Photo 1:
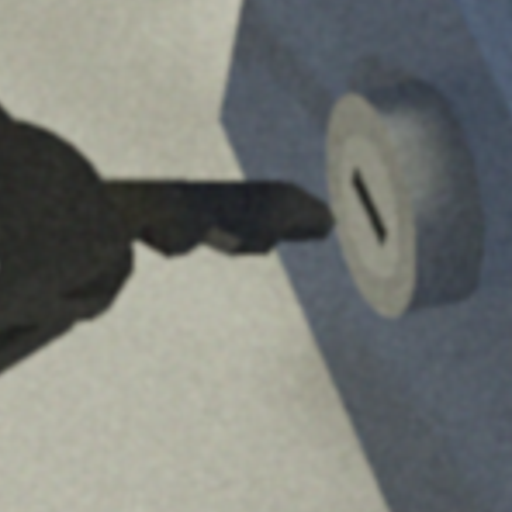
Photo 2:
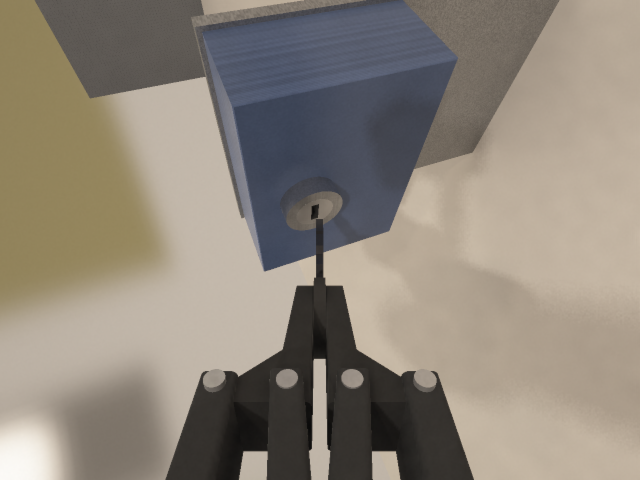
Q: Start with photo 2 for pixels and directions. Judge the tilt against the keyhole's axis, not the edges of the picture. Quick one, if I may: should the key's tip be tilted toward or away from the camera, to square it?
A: Toward
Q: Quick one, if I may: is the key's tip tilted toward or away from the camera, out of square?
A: Away
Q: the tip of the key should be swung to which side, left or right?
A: left
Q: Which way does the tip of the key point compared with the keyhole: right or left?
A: Right
